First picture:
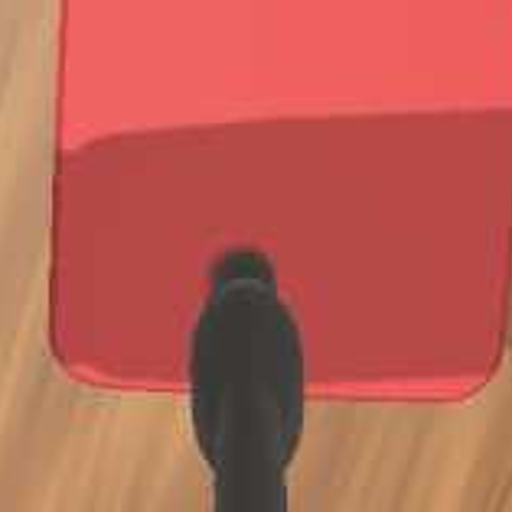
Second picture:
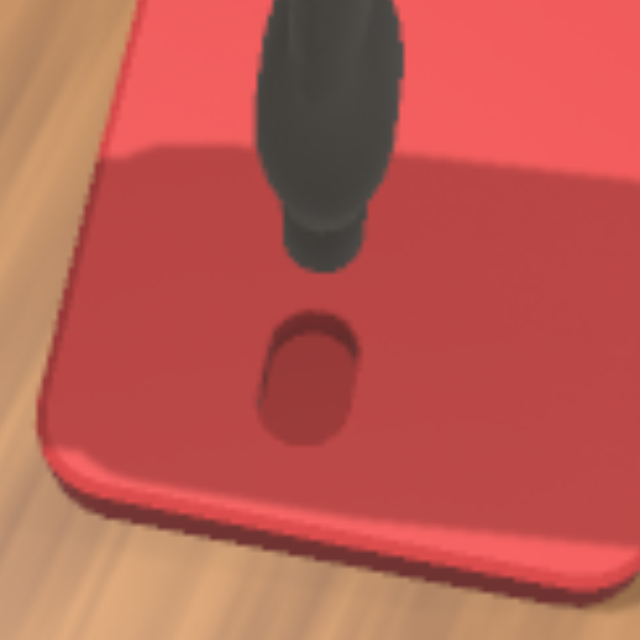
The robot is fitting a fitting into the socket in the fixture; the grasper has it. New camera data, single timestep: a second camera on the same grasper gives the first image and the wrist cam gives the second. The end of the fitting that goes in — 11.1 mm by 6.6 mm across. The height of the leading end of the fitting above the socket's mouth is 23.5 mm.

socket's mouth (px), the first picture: (239, 293)
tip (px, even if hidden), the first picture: (244, 297)
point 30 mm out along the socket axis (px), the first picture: (241, 381)
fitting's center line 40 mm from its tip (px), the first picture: (249, 449)
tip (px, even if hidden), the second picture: (326, 211)
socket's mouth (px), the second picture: (308, 376)
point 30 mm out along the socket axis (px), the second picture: (308, 268)
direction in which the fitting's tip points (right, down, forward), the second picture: [-0.09, 0.29, 0.95]
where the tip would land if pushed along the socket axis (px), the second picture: (324, 300)
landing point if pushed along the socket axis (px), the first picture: (243, 238)

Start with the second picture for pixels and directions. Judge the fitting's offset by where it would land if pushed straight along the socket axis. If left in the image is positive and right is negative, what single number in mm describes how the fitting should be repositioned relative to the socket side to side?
+1.4 mm

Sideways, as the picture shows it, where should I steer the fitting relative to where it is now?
Further left

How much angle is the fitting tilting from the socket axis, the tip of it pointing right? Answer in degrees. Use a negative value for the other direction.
0.0

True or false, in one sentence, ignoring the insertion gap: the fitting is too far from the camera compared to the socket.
True, it is too far from the camera.

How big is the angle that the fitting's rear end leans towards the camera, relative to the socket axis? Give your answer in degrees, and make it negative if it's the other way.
0.0

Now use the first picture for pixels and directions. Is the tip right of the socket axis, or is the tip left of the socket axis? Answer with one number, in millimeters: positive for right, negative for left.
0.6
